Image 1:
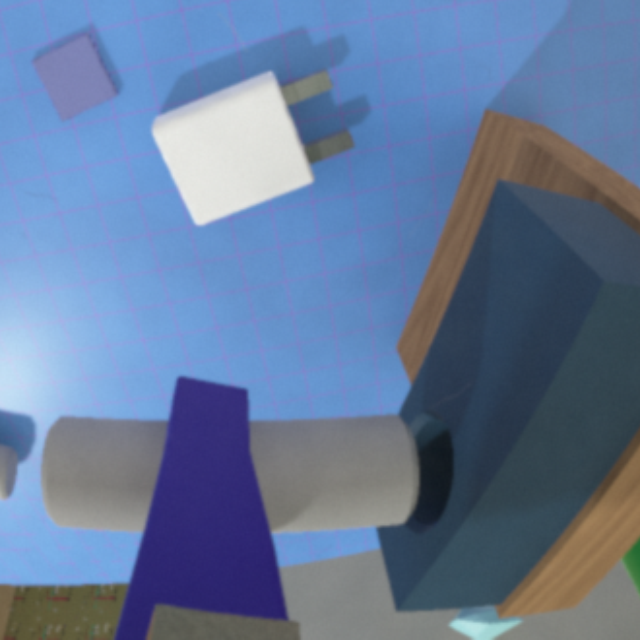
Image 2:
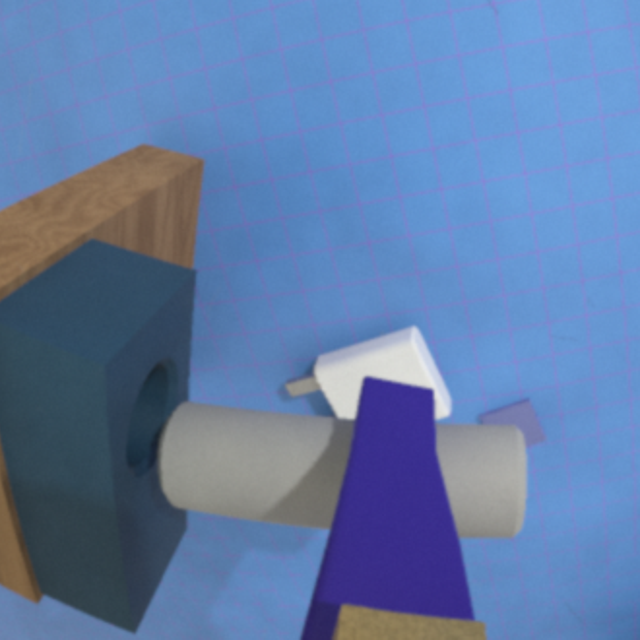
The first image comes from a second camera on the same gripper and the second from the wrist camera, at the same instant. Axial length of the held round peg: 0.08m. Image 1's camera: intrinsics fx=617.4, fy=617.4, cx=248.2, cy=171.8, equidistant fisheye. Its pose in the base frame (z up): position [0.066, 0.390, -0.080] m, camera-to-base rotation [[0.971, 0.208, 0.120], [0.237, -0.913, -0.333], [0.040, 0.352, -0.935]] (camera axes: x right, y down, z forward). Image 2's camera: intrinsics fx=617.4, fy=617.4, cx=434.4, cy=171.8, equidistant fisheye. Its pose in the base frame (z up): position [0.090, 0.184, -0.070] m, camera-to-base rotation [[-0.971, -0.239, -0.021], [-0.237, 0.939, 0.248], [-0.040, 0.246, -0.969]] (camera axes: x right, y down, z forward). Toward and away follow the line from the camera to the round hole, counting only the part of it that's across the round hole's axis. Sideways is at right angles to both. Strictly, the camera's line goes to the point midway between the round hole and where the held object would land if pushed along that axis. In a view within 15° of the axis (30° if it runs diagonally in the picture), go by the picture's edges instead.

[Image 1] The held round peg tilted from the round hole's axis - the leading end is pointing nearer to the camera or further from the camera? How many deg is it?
9° nearer
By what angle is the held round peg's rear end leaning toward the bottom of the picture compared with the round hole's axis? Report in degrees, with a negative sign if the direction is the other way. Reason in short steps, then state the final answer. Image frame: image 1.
Leading end at (403, 468)
50 mm back along its center line: (185, 477)
If it were straight, that would be at (188, 446)
The difference has a component of 31.9 px toward the bottom of the picture
At about 4.4 px/mm, that's 31.9 / 4.4 = 7.2 mm
Its rear end leans asin(7.2 / 50) = 8° that way, so its leading end points toward the top of the picture
Final answer: 8
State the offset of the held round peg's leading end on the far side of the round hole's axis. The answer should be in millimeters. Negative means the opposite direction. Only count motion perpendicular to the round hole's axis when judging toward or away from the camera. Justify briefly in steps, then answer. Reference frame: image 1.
Image 1: leading end at (403, 468), round hole at (422, 472)
Image 2: leading end at (178, 453), round hole at (153, 417)
Let g be the gap along the axis, d the offset away from image 1's camera, and s the offset downward in image 1
s ≈ -0.7 mm
In image 1 it looks 4.5 mm out along the axis: 0.89 g + 0.45 d = 4.5
In image 2 it looks 6.5 mm across the axis (down is positive): -1.0 d - 0.01 s = 6.5
Solving: g = 8.3 mm, d = -6.5 mm
Final answer: -6.5
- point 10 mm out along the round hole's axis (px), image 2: (191, 430)
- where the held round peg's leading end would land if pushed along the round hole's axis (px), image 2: (147, 442)
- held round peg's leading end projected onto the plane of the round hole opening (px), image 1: (435, 469)
